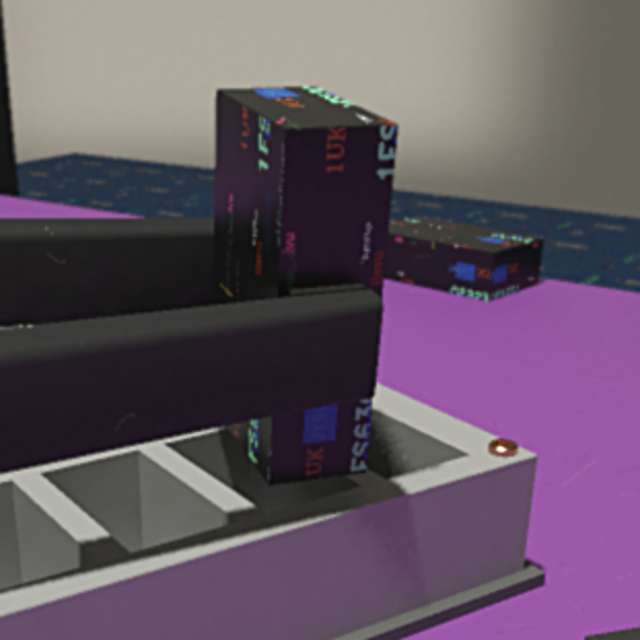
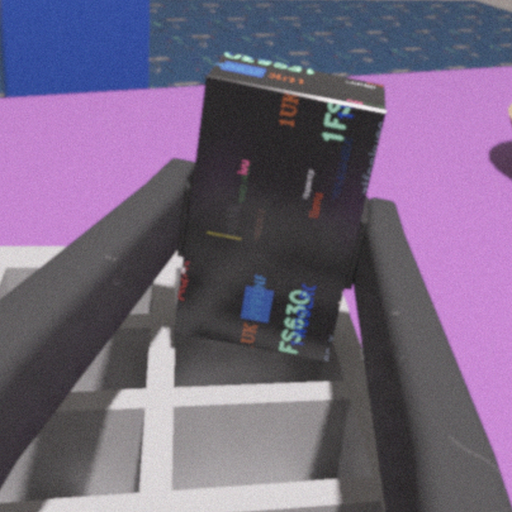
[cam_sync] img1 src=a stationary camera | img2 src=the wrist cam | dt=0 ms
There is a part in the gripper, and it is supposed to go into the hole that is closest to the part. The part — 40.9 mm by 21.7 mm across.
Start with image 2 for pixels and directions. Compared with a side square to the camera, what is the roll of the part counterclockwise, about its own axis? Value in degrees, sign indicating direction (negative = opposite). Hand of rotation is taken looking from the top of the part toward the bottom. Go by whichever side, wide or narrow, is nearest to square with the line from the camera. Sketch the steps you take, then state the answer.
Across its bottom, its midline runs from (183, 309) to (329, 337)
Square to the camera, that would run from (183, 311) to (329, 335)
So it's rolled about 2° clockwise
Answer: -2
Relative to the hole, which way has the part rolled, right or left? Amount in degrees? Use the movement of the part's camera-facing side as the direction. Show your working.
Across its bottom, its midline runs from (183, 309) to (329, 337)
Matched to the hole, that would run from (181, 320) to (328, 326)
So it's rolled about 14° left
Answer: left, 14°
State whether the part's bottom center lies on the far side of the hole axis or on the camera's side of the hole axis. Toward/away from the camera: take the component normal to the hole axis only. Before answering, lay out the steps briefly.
Image 2: bottom at (256, 323), hole at (257, 353)
Image 1: bottom at (284, 437), hole at (258, 463)
Let g be the gap along the axis, d the offset away from image 2's camera, and s the offset to the right in image 2
s ≈ -0.8 mm
In image 2 it looks 7.9 mm out along the axis: 0.78 g + 0.63 d = 7.9
In image 1 it looks 5.7 mm across the axis (right is positive): 0.91 d + 0.42 s = 5.7
Solving: g = 4.8 mm, d = 6.6 mm
Answer: far side
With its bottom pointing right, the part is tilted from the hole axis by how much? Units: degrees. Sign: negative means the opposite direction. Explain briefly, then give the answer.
Bottom at (256, 323)
50 mm back along its center line: (286, 159)
If it were straight, that would be at (272, 157)
The difference has a component of 14.7 px right
At about 4.05 px/mm, that's 14.7 / 4.05 = 3.6 mm
Its top leans asin(3.6 / 50) = 4° that way, so its bottom points left
Answer: -4
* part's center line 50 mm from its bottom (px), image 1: (295, 213)
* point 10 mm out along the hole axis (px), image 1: (258, 422)
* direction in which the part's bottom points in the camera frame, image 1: [-0.02, 0.86, 0.50]
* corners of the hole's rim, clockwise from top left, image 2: (174, 327), (327, 323), (344, 381), (173, 387)
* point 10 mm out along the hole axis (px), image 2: (259, 322)
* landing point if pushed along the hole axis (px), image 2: (255, 337)
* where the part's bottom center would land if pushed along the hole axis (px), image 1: (283, 457)
